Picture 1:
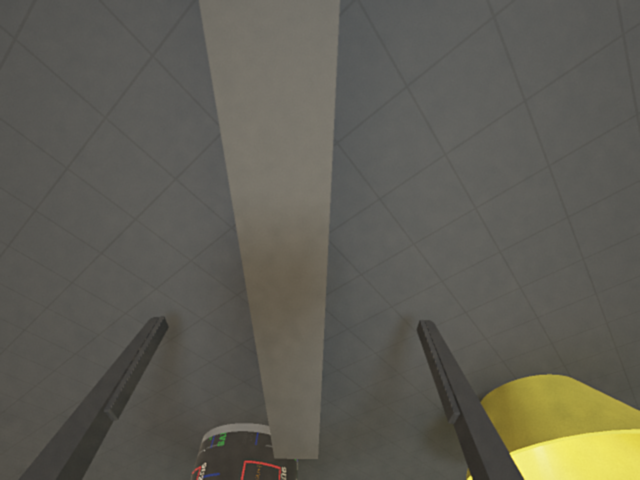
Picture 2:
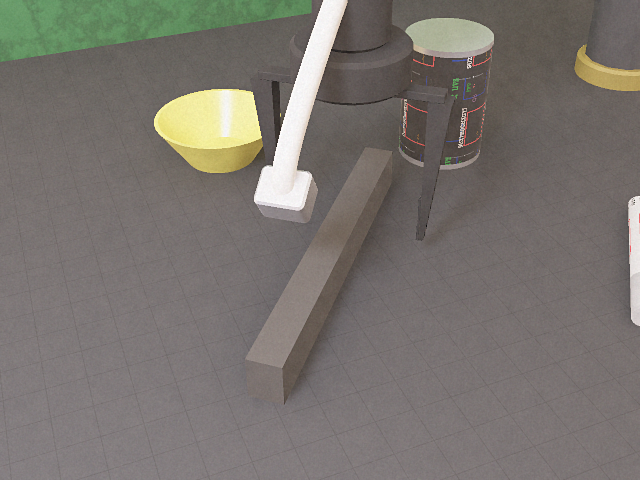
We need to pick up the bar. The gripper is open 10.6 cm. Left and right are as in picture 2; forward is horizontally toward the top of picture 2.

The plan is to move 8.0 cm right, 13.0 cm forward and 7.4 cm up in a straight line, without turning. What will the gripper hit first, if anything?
Nothing
